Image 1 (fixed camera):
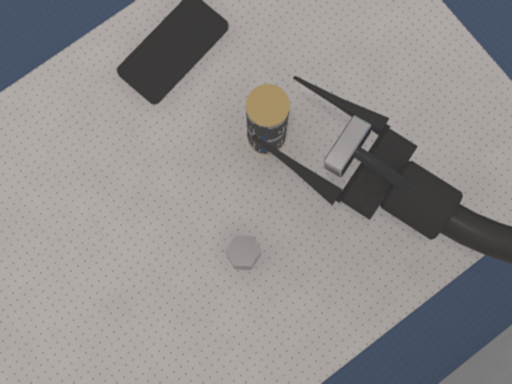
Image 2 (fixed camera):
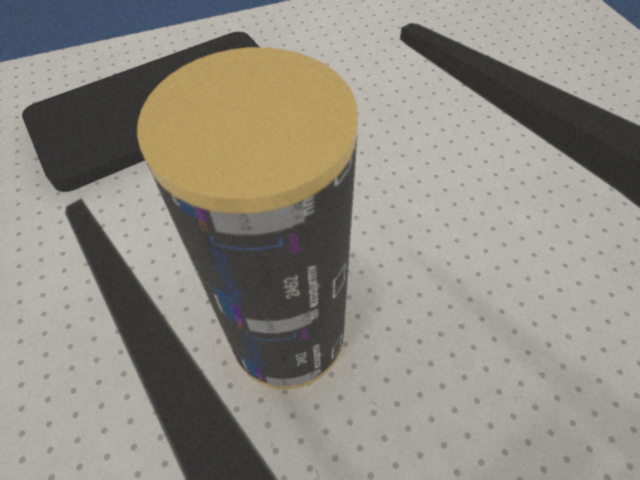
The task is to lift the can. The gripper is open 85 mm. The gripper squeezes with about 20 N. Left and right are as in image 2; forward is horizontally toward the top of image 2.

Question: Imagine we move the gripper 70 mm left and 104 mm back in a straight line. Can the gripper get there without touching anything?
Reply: Yes.
